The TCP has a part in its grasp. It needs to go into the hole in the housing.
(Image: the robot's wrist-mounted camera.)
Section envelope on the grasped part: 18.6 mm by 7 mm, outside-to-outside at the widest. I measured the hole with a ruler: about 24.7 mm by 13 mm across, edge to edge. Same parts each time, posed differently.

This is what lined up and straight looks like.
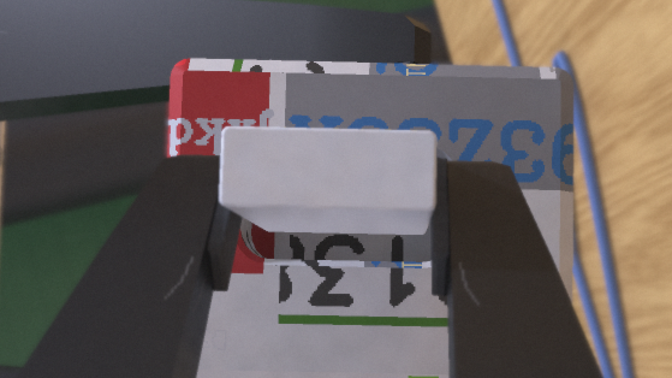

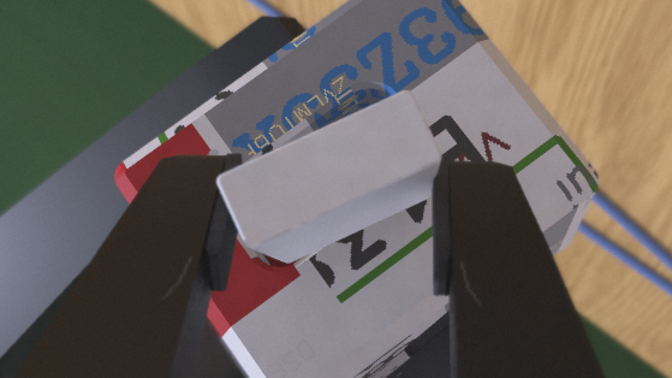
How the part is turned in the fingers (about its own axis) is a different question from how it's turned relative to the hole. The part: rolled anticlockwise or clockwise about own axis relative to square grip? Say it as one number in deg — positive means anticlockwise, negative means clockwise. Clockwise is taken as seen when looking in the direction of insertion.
26
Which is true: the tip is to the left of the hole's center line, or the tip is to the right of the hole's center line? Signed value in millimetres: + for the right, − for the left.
3.5
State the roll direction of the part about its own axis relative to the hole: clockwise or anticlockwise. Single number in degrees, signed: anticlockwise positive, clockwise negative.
-11
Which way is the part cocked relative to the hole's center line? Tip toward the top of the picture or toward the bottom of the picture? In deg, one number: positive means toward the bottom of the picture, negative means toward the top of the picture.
-6
